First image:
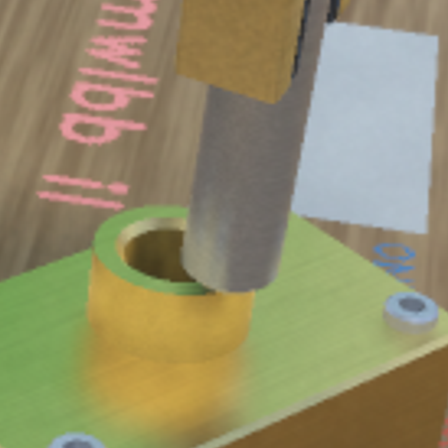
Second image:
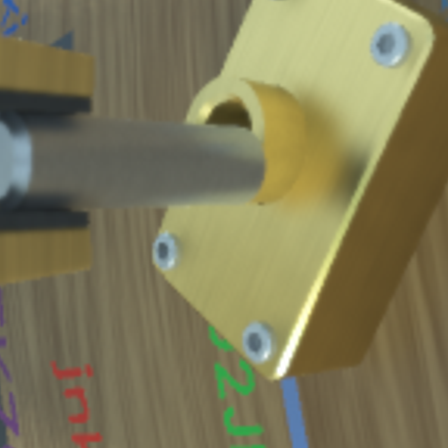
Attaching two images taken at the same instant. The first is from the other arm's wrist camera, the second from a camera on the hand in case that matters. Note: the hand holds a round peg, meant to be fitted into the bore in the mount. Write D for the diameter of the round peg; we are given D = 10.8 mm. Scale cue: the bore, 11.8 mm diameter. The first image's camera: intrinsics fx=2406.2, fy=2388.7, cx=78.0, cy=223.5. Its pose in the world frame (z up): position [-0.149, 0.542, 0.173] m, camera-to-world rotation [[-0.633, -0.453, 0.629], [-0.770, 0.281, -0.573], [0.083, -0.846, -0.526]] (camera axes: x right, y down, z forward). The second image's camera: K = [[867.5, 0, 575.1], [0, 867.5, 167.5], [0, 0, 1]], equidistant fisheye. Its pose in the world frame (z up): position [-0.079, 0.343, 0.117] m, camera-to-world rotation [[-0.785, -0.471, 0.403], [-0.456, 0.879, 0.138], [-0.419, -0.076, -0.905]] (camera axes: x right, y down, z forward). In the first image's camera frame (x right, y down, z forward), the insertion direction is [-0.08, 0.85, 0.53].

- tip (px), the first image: [228, 271]
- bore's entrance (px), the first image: [176, 249]
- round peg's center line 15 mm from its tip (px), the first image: [247, 159]
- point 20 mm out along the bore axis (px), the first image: [196, 94]
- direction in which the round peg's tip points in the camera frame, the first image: [-0.10, 0.80, 0.59]
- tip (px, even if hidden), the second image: [244, 165]
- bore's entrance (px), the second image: [221, 138]
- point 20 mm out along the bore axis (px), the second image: [112, 123]
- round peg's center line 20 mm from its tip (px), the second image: [135, 163]
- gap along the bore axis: 2 mm
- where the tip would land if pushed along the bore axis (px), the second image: [253, 166]
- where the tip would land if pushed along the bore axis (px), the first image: [226, 285]

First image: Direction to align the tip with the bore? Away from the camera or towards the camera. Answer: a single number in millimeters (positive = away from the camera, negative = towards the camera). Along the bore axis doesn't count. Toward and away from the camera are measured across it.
6

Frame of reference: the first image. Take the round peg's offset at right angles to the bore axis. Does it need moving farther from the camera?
Yes.

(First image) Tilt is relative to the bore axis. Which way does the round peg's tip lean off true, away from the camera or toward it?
Away

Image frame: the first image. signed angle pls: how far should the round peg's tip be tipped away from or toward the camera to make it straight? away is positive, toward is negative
-4°

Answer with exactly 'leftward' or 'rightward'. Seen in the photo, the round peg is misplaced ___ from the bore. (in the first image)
rightward

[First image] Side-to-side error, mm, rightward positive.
6 mm

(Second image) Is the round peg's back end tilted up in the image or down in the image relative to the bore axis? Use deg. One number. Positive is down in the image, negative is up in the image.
3

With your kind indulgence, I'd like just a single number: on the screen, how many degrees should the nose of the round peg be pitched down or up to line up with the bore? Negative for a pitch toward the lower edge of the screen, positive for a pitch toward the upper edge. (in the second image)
-3°

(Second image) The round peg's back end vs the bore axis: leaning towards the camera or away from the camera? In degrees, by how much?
3 deg towards

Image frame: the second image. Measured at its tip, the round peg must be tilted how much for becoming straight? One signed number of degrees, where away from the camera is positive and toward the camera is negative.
-3°
